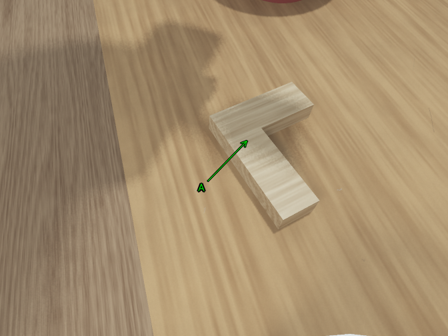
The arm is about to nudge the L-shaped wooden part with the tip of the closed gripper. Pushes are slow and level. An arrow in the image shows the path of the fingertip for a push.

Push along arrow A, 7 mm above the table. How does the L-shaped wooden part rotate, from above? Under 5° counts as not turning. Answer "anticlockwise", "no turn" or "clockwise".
clockwise
